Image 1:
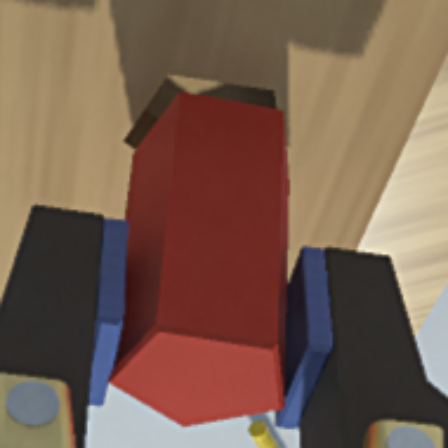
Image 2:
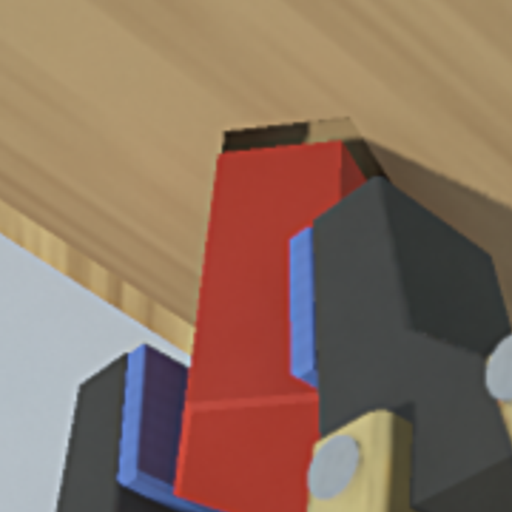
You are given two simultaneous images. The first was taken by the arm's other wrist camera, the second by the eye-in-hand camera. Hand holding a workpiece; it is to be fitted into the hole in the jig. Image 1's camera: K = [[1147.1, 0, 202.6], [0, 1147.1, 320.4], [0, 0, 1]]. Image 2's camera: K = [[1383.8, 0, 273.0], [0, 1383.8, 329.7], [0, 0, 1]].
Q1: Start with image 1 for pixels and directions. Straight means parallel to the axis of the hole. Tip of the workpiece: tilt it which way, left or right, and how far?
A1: 2° to the left
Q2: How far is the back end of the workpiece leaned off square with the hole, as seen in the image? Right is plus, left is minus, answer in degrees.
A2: -2°
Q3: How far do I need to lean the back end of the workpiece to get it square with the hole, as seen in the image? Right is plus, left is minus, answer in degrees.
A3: 2°
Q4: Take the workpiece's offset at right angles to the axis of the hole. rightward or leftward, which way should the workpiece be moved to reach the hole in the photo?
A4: leftward
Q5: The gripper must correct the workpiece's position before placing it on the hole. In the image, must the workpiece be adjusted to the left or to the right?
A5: To the left
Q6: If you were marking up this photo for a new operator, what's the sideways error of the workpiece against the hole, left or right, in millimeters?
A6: Right, 1.1 mm
